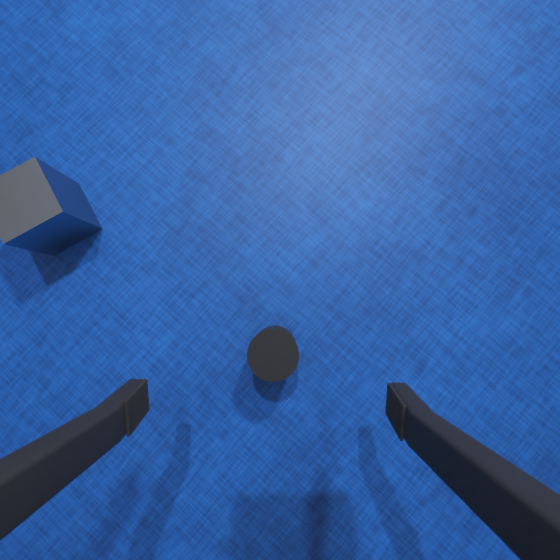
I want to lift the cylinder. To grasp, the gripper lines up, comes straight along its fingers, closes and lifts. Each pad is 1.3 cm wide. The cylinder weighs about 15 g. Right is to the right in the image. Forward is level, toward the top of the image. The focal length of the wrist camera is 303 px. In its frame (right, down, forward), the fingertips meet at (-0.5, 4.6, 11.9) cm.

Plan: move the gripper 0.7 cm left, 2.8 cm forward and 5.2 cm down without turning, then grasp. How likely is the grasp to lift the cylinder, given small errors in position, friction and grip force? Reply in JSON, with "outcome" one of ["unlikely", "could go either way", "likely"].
{"outcome": "could go either way"}

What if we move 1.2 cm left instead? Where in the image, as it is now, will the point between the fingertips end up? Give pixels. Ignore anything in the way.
(235, 396)

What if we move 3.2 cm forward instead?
(267, 312)

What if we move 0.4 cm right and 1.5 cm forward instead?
(278, 356)

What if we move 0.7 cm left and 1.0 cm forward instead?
(249, 370)

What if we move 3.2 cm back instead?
(266, 481)

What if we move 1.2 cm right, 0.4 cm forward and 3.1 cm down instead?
(294, 369)
